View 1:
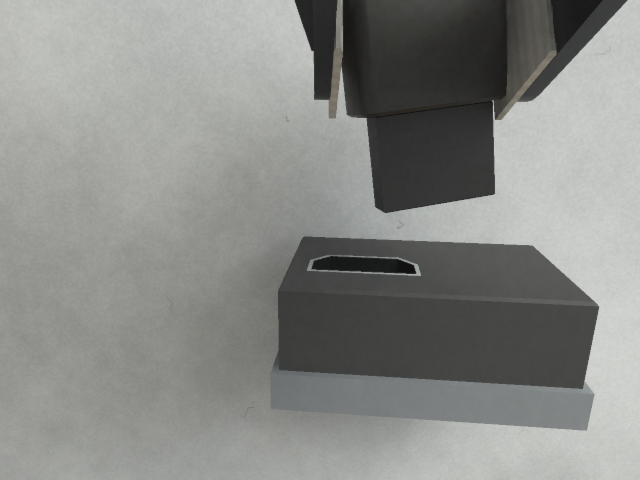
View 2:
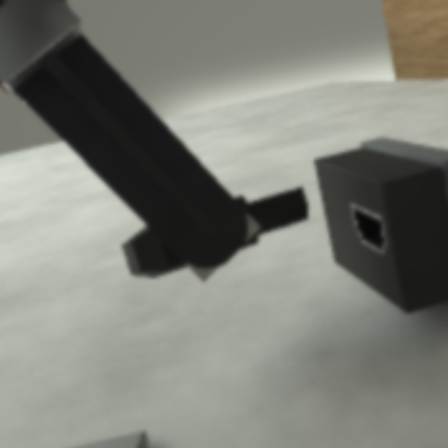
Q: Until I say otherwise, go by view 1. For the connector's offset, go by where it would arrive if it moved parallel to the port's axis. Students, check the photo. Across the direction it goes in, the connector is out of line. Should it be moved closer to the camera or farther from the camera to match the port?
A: Farther

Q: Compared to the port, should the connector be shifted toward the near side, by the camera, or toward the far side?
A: Toward the far side, 7.9 mm.

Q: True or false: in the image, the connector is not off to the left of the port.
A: True

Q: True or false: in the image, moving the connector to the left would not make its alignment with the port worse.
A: True

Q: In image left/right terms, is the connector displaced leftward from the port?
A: No

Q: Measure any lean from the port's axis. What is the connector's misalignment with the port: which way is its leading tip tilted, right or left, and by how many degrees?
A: Right, 8 degrees
